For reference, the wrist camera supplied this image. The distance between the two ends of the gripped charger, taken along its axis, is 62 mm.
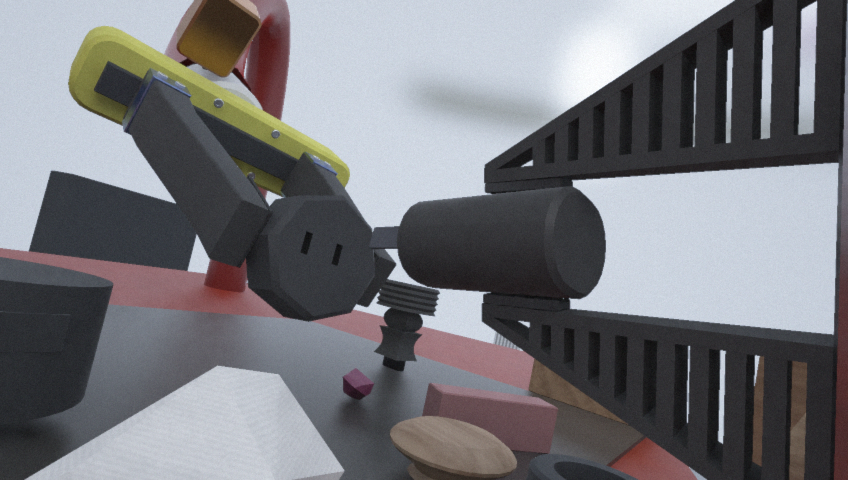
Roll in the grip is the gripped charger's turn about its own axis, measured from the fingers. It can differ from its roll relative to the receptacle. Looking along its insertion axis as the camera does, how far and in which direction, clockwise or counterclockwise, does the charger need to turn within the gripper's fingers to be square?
It needs to turn 19° counterclockwise in the fingers.

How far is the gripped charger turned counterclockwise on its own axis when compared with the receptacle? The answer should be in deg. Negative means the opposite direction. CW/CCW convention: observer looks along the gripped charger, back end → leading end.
-1

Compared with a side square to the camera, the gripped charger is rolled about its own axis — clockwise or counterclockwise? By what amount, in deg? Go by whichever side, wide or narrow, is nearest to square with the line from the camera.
20° clockwise

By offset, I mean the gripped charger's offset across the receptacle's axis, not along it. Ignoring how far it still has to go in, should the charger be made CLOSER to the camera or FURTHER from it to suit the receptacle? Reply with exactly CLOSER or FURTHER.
CLOSER

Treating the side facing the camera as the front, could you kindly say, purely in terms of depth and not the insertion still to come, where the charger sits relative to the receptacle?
Behind it
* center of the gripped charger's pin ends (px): (388, 245)
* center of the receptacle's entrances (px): (322, 249)
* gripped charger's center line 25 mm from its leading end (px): (450, 244)
